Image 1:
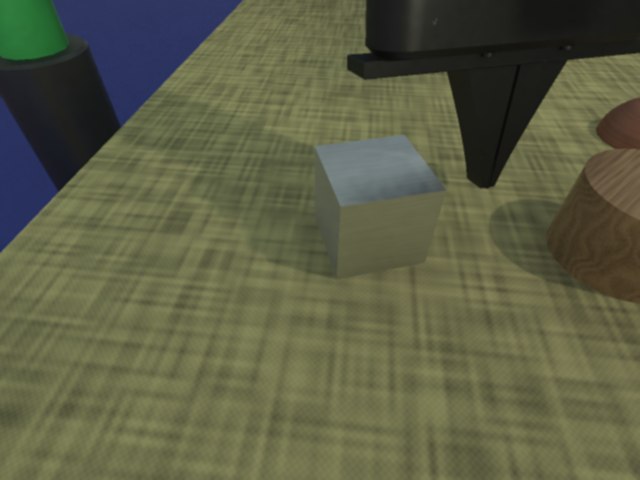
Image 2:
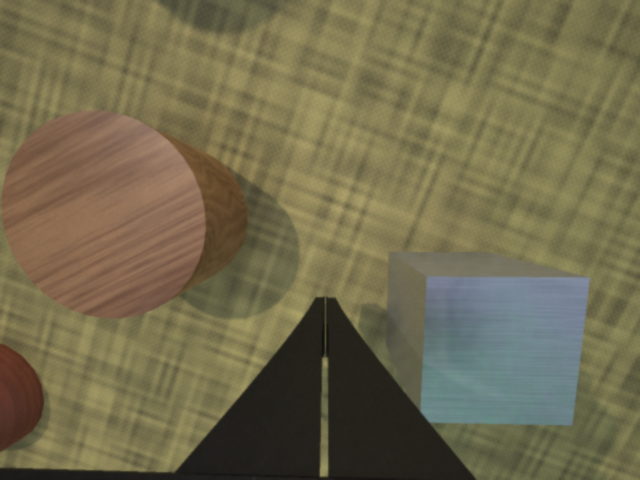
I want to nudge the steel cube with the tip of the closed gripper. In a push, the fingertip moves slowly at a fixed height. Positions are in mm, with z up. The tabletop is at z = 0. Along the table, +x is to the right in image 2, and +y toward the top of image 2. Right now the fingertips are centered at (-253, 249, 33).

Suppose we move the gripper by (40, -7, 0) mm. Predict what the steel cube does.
It slides along with almost no turn.
